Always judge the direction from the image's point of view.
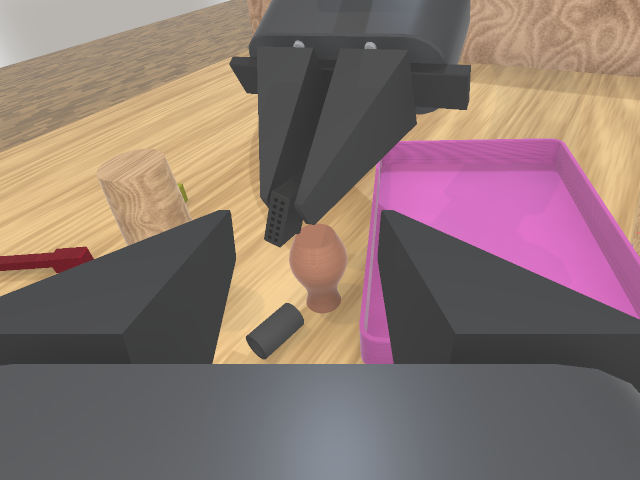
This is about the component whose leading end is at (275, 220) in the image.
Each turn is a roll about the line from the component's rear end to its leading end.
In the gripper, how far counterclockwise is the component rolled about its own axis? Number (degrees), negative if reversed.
-14
